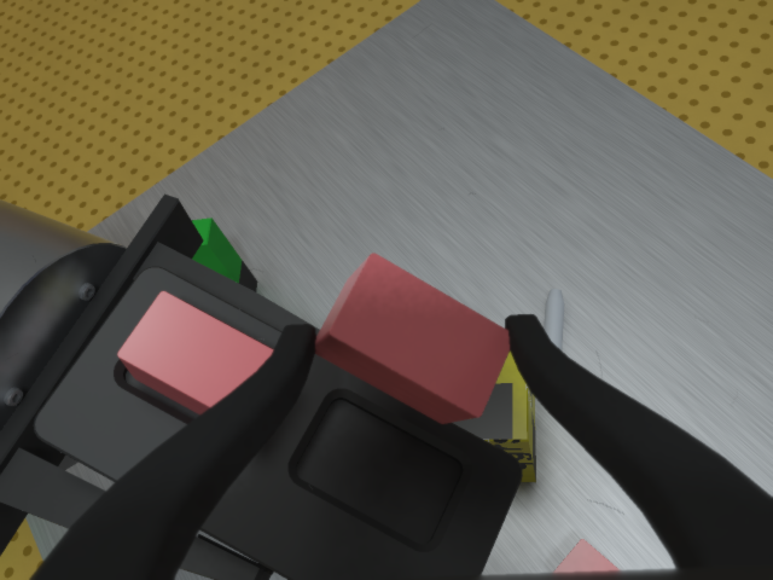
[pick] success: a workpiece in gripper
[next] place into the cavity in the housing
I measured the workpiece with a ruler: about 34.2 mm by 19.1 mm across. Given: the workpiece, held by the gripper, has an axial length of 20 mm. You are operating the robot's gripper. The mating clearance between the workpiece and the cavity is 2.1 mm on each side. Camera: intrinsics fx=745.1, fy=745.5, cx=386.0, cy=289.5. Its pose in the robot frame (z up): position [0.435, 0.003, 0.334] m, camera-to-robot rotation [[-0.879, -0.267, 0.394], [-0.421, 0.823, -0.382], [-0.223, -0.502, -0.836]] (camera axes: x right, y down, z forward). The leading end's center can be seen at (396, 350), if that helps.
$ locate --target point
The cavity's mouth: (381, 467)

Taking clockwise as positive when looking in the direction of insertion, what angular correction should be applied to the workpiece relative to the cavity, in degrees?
2.1°

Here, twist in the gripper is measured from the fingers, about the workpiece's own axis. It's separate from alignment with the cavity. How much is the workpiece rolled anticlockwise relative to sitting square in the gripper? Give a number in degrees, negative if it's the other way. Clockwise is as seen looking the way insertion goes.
-29.0
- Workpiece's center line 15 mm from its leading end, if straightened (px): (406, 329)

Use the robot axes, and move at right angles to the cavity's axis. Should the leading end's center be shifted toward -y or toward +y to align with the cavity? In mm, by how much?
18.7 mm +y
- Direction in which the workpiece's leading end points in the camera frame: [-0.27, 0.23, 0.93]

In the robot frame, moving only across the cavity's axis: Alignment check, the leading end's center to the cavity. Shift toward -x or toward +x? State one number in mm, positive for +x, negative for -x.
-8.6
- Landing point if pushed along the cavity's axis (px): (379, 386)

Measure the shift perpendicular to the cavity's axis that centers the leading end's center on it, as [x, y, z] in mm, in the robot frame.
[-8.6, 18.7, -3.5]
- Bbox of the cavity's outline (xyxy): [291, 391, 468, 548]

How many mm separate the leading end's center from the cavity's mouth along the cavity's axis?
Unclear when looking along the axis: probably 27 to 47 mm. A side view would help.

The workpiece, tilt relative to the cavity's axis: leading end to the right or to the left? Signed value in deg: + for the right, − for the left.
-9.0

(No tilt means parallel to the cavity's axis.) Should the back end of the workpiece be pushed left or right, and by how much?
Left, 9.0°
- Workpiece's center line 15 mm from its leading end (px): (417, 339)

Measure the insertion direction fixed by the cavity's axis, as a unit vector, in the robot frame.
[0.37, 0.00, -0.93]

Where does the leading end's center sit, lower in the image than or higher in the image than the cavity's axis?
Higher

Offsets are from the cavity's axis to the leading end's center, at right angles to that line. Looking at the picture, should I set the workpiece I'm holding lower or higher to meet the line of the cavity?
lower
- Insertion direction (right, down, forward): [-0.12, 0.37, 0.92]

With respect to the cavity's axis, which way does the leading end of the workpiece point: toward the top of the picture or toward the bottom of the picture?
Up
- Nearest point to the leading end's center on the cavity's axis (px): (399, 445)
